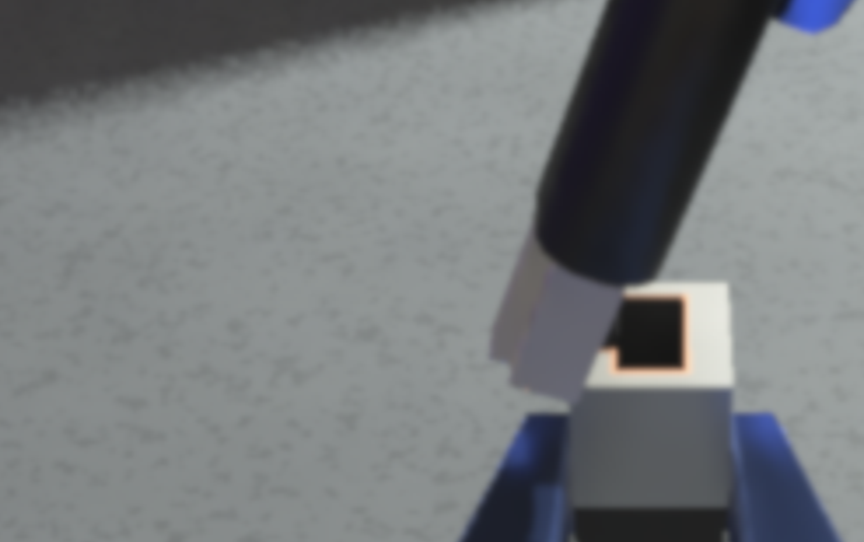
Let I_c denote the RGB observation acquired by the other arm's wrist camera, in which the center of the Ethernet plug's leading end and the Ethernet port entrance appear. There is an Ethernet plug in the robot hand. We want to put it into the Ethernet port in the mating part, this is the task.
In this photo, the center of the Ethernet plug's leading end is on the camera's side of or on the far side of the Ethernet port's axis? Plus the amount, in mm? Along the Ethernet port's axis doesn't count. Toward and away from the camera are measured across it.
6.6 mm to the camera's side
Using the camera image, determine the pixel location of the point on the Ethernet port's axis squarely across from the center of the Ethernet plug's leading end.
[650, 315]
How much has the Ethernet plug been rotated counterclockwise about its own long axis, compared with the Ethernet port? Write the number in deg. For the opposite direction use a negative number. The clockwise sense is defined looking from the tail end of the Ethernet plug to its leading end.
0
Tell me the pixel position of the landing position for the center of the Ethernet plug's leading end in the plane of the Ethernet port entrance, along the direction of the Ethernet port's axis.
[545, 378]
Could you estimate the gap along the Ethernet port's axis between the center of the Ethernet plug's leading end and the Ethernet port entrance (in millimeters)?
2.2
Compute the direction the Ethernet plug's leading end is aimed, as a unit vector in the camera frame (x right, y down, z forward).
[-0.34, 0.74, 0.58]
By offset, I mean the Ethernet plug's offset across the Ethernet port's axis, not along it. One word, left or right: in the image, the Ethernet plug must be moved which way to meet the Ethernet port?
right
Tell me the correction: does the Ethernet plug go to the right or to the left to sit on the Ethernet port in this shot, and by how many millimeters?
To the right, 10.3 millimeters
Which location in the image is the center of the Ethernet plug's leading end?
[544, 360]
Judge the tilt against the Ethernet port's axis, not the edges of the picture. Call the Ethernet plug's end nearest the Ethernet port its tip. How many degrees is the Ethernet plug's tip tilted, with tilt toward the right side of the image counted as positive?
-20°
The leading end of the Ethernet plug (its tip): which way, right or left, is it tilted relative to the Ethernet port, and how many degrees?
Left, 20°
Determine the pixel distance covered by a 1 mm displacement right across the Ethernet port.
10.1
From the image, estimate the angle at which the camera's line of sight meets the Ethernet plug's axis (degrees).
56
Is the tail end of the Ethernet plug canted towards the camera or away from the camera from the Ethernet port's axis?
away
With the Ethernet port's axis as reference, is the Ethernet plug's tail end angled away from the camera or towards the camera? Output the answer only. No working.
away
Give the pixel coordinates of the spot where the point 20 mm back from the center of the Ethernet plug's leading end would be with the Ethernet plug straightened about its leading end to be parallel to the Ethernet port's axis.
[535, 184]
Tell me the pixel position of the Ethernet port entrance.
[650, 333]
